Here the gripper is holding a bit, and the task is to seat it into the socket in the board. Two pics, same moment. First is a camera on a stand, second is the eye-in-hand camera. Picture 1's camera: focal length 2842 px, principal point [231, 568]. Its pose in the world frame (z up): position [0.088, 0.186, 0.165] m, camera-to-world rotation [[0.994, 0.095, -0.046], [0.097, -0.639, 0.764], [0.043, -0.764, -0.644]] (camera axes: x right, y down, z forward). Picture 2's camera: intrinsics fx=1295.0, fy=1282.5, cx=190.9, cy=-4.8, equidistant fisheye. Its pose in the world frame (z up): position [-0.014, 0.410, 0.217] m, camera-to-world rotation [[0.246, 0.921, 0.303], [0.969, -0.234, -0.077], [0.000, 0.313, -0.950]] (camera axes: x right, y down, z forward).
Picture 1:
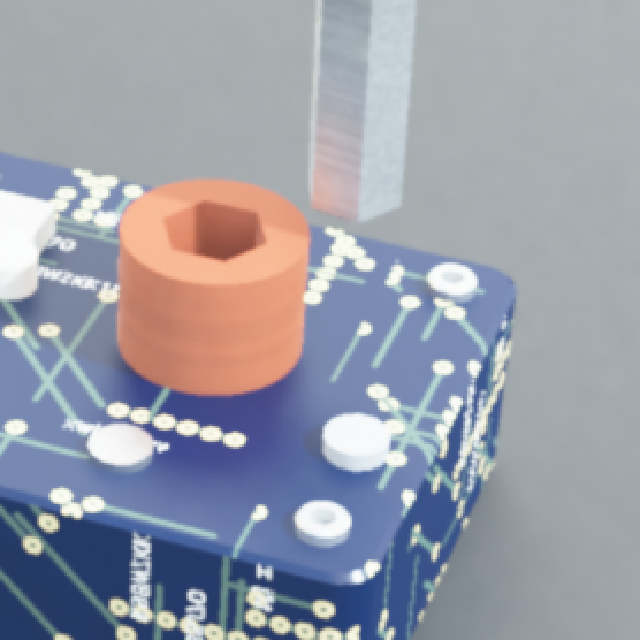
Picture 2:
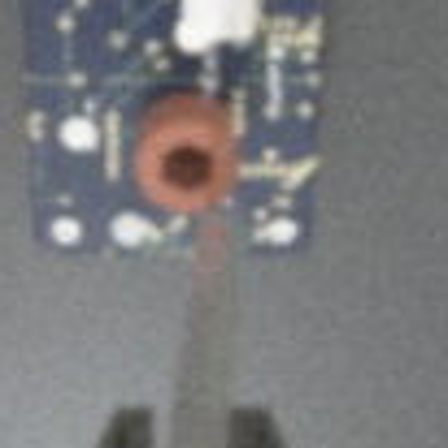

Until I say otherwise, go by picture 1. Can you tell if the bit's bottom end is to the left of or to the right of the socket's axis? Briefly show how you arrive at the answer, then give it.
Tip at [354, 196], socket at [215, 230]
Gap along the axis ≈ 2.8 mm
Pushed straight in, it lands at [351, 224]
Its miss has a component of 136.0 px to the right
Scale that way ≈ 11.77 px/mm
Offset = 136.0 / 11.77 = 11.6 mm
Final answer: Right

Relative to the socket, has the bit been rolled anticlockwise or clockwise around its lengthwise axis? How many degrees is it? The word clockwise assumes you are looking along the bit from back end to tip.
8 degrees clockwise

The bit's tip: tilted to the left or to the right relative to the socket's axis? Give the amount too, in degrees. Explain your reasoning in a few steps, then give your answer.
Tip at [354, 196]
10 mm back along its center line: [360, 98]
If it were straight, that would be at [362, 93]
The difference has a component of 2.4 px to the left
At about 12.16 px/mm, that's 2.4 / 12.16 = 0.2 mm
Its back end leans asin(0.2 / 10) = 1° that way, so its tip points to the right
Final answer: 1 degree right

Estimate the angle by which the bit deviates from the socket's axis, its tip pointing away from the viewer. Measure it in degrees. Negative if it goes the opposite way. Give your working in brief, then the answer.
Tip at [354, 196]
10 mm back along its center line: [360, 98]
If it were straight, that would be at [362, 93]
The difference has a component of 4.8 px toward the viewer
At about 6.26 px/mm, that's 4.8 / 6.26 = 0.8 mm
Its back end leans asin(0.8 / 10) = 5° that way, so its tip points away from the viewer
Final answer: 5

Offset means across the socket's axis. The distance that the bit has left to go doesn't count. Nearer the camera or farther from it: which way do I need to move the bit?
Nearer the camera.

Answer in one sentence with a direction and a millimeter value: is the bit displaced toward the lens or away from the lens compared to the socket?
It is displaced 2.3 mm away from the lens.
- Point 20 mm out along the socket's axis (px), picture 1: [224, 21]
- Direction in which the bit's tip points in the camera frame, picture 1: [-0.02, 0.71, 0.70]
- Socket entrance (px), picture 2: [187, 167]
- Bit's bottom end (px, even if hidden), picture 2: [222, 233]
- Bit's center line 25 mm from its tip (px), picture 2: [212, 316]
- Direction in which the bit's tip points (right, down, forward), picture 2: [0.08, -0.31, 0.95]
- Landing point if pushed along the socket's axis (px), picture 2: [222, 224]

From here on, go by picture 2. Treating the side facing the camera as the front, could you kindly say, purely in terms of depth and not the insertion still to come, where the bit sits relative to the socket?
Behind it

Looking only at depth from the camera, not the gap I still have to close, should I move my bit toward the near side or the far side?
Toward the near side.
